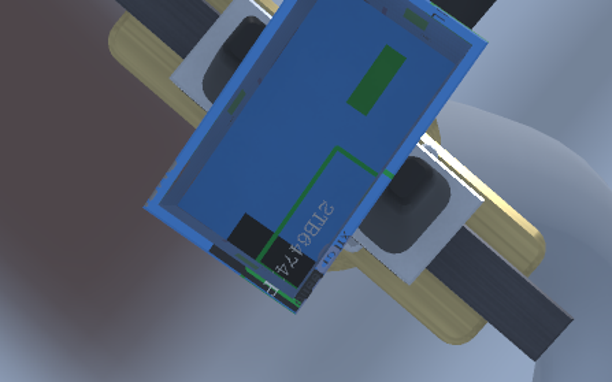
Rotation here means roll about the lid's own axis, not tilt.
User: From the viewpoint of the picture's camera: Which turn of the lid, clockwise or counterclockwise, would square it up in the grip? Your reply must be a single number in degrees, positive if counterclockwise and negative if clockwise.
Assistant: -6
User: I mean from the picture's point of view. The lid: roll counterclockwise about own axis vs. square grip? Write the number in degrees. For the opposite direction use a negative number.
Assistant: 6
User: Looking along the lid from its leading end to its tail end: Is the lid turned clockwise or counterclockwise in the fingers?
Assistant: Counterclockwise
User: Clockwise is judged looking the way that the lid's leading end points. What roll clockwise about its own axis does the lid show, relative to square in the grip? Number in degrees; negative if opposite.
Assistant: 6
